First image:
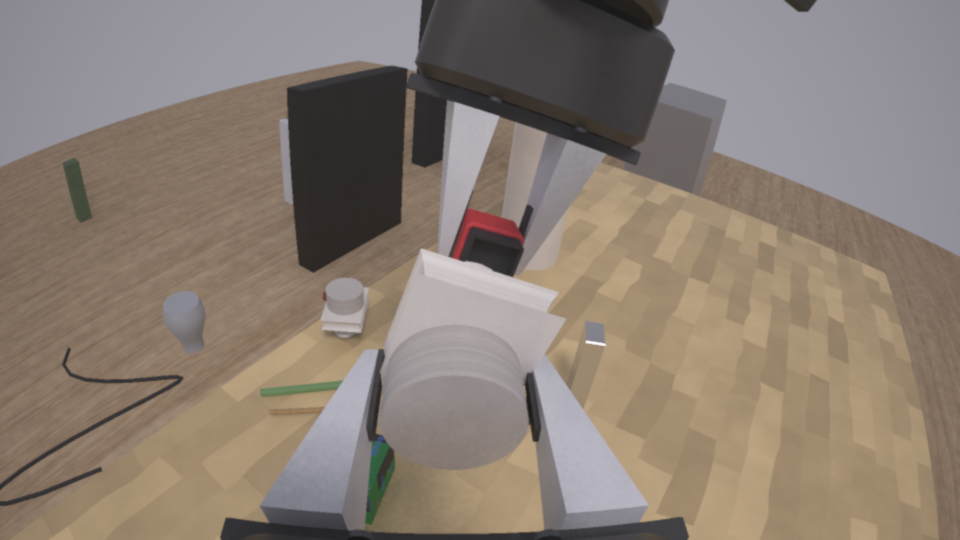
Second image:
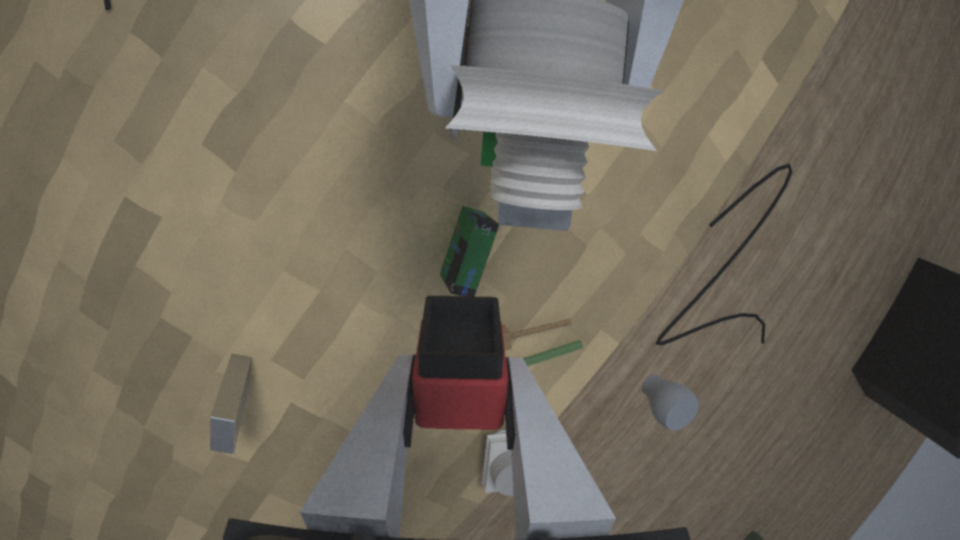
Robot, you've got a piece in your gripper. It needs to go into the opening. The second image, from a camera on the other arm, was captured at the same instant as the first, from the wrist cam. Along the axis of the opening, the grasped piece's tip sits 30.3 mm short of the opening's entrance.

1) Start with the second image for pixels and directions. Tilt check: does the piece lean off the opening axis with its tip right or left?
left

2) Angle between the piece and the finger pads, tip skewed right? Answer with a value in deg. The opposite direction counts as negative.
0

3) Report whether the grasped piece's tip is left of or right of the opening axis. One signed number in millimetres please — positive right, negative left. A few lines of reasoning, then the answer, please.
Tip at (529, 216), opening at (461, 322)
Gap along the axis ≈ 30.3 mm
Pushed straight in, it lands at (520, 324)
Its miss has a component of 58.8 px right
Scale that way ≈ 3.78 px/mm
Offset = 58.8 / 3.78 = 15.6 mm
Final answer: +15.6

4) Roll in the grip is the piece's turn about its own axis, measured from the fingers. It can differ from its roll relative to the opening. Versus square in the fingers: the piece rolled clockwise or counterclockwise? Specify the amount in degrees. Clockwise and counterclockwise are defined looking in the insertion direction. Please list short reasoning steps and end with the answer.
Across its tip, its midline runs from (498, 214) to (560, 219)
Square in the fingers, that would run from (500, 216) to (556, 217)
So it's rolled about 20° clockwise
Final answer: clockwise, 20°

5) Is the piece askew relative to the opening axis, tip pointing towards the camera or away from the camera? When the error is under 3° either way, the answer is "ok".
towards

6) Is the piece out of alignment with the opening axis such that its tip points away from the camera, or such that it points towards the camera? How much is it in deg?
towards, 8°

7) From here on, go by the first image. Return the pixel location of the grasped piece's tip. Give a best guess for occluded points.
(454, 306)

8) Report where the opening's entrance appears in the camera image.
(486, 274)

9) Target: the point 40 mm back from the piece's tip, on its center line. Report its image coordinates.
(454, 399)

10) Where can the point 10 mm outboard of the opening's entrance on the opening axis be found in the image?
(490, 287)

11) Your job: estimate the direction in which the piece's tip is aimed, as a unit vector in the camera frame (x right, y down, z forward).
[-0.04, -0.55, 0.84]

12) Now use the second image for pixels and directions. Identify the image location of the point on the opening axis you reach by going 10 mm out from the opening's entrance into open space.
(462, 289)

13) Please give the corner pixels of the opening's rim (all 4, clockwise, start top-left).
(430, 297), (493, 299), (498, 352), (423, 350)

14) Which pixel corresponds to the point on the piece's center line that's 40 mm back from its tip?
(545, 49)

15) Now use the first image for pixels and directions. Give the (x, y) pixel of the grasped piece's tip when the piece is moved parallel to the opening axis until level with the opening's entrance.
(447, 264)

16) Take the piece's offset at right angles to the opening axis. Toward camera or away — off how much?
8.2 mm toward the camera.

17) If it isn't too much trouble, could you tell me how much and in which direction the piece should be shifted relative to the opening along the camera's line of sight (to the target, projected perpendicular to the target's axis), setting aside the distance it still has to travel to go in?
8.2 mm away from the camera
